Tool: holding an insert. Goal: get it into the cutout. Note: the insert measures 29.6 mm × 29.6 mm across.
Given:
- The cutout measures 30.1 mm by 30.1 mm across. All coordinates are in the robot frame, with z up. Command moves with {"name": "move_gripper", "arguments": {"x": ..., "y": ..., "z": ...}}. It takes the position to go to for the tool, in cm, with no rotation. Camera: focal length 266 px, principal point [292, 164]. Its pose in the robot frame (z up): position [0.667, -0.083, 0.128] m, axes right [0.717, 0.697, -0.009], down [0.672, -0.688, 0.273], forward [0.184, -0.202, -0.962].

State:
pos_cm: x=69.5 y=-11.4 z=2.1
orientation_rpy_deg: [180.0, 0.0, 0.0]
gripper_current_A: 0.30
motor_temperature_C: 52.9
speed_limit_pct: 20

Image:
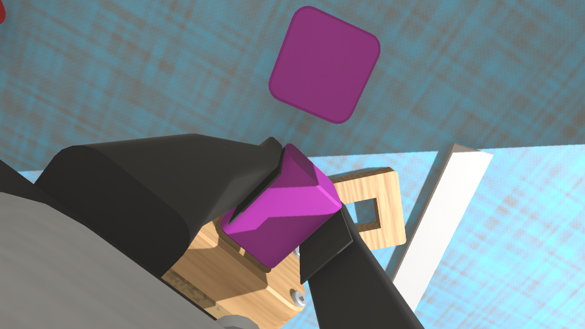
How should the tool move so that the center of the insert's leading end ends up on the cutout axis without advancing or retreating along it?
{"name": "move_gripper", "arguments": {"x": 69.5, "y": -11.4, "z": 2.1}}
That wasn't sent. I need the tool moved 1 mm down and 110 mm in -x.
{"name": "move_gripper", "arguments": {"x": 58.5, "y": -11.4, "z": 2.0}}
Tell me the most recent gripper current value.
0.30 A
